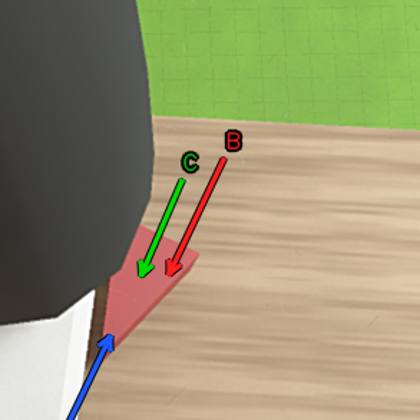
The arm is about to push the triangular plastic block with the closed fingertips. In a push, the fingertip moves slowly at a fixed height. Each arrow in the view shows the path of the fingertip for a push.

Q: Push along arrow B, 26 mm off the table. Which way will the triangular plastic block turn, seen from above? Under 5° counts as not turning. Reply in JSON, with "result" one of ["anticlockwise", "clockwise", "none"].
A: {"result": "clockwise"}
